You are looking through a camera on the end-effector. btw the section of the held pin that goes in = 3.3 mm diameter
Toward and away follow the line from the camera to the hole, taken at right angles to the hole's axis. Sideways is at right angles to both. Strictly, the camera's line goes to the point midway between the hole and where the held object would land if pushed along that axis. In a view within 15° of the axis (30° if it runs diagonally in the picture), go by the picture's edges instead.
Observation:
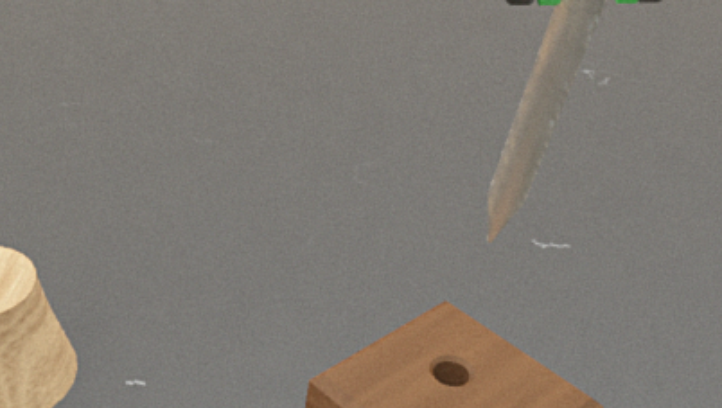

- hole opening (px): (452, 370)
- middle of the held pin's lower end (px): (489, 240)
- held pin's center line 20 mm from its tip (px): (568, 34)
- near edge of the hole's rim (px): (448, 382)
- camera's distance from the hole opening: 9.1 cm
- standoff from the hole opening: 10.9 mm
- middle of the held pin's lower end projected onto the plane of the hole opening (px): (463, 327)
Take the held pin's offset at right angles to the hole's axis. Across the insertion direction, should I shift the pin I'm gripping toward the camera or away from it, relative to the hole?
I should shift it toward the camera.
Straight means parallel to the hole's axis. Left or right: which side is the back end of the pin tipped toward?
Right
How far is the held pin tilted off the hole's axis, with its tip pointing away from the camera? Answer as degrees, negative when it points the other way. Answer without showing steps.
2
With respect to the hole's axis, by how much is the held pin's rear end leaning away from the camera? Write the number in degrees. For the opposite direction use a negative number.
-2
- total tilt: 4°
